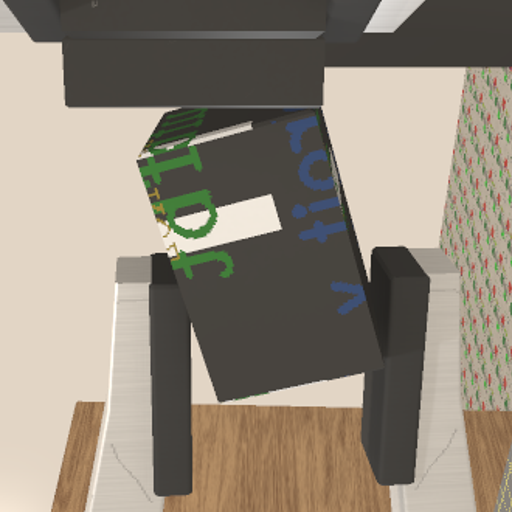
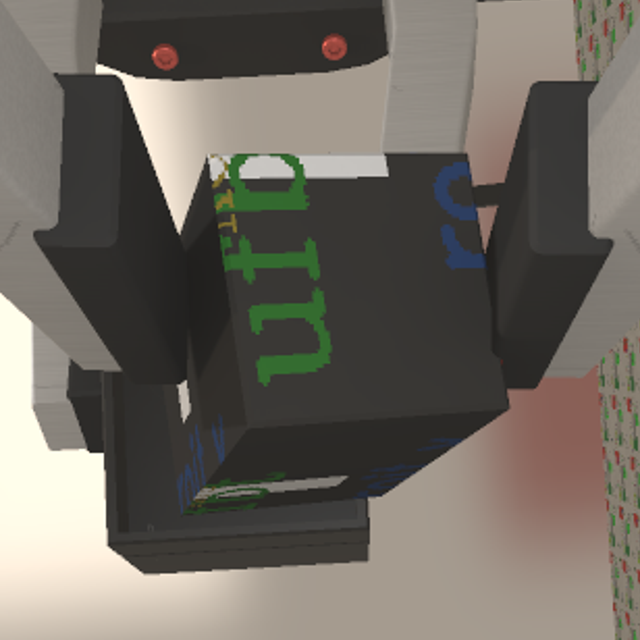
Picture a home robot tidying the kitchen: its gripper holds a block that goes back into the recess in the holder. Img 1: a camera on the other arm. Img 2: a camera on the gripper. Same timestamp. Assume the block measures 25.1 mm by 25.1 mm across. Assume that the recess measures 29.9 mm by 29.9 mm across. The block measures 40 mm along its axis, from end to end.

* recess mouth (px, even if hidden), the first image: [196, 84]
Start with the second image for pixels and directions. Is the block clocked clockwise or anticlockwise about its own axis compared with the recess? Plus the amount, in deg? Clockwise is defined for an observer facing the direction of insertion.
5.4 degrees anticlockwise
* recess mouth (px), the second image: [232, 409]
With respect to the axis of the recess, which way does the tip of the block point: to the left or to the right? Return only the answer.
left
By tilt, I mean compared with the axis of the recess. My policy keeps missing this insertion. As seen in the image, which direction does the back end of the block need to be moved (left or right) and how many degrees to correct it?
Left, 16.2 degrees
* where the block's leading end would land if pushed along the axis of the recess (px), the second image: [270, 415]
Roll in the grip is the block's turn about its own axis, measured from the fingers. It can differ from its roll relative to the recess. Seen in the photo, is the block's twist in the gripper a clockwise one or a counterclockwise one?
It's a counterclockwise twist.
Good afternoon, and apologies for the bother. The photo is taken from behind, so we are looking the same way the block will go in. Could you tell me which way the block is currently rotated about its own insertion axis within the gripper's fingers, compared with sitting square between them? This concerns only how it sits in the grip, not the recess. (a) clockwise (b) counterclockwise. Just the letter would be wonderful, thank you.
b
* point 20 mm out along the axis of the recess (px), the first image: [197, 215]
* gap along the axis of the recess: 4.1 mm
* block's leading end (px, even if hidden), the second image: [268, 406]
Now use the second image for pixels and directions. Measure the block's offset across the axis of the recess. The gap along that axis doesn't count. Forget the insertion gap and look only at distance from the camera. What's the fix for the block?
Move it away from the camera.
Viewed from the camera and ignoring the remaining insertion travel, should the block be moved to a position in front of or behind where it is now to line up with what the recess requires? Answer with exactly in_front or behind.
behind
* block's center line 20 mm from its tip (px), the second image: [308, 354]
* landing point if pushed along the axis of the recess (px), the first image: [229, 83]
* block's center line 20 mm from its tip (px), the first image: [266, 233]
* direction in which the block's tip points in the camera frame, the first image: [-0.29, -0.92, -0.28]
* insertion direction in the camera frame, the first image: [0.00, -0.96, -0.29]
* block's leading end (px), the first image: [229, 110]
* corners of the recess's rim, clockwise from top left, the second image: [109, 302], [343, 288], [357, 518], [117, 533]
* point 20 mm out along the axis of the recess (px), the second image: [213, 359]
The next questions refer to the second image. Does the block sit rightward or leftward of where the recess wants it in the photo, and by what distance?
Rightward, 4.4 mm
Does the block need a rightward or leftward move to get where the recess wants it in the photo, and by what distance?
Leftward, 4.4 mm
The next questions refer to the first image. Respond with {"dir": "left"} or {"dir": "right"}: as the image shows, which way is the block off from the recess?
{"dir": "right"}
